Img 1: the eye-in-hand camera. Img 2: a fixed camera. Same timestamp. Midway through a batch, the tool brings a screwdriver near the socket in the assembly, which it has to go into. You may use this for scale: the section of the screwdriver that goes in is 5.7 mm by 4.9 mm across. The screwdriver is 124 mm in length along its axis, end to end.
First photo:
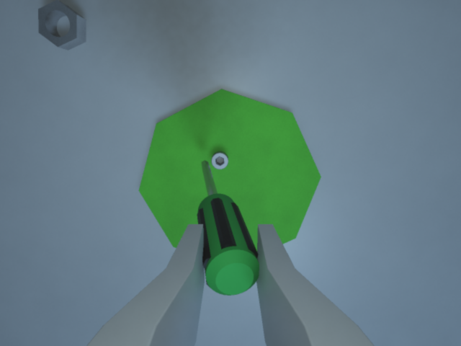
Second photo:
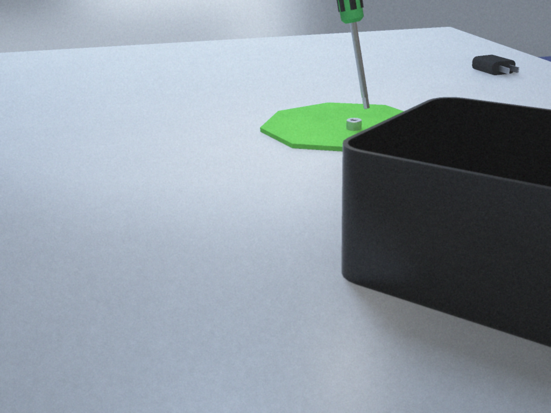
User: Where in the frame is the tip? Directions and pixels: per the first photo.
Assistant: (204, 163)
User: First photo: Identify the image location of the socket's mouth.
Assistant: (219, 161)
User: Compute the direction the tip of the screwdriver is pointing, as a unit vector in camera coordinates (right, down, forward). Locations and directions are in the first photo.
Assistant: [-0.16, -0.34, 0.93]
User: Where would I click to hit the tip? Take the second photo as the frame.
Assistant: (366, 108)
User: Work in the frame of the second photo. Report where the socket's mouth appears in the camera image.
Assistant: (354, 119)
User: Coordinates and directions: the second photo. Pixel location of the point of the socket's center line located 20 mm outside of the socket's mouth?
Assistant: (354, 96)
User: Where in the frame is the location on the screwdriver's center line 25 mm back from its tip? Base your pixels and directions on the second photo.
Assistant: (362, 79)
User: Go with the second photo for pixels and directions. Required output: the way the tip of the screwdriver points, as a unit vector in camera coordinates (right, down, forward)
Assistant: [0.19, 0.94, 0.28]
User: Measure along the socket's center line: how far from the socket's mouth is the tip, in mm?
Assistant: 9.6 mm
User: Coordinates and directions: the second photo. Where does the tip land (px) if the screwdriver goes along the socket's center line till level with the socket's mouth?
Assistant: (366, 119)
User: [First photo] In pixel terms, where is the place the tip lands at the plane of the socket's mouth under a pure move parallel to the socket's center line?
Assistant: (205, 160)
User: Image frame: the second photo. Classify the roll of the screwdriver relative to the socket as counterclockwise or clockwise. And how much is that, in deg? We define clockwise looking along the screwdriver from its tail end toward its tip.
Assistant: Hard to tell from this view: somewhere between 24° clockwise and 8° counterclockwise. A closer look or another angle would help.
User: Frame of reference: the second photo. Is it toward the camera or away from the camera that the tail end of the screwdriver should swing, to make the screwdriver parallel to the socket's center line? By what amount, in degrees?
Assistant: toward, 5°
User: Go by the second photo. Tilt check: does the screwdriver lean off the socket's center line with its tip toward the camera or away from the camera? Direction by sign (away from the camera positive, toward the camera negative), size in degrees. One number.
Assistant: -5
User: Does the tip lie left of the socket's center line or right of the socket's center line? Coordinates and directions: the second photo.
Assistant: right
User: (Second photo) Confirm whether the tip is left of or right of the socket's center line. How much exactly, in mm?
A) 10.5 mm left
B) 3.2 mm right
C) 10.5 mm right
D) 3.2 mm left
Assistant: C
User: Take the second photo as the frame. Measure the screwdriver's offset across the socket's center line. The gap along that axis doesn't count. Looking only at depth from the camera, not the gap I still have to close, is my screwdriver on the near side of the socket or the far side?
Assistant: It's on the far side.
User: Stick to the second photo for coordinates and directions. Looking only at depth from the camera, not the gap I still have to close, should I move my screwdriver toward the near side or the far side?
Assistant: Toward the near side.
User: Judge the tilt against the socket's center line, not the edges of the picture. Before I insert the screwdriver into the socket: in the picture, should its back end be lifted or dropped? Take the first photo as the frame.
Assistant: Lifted
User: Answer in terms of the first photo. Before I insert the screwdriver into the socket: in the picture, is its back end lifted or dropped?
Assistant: Dropped
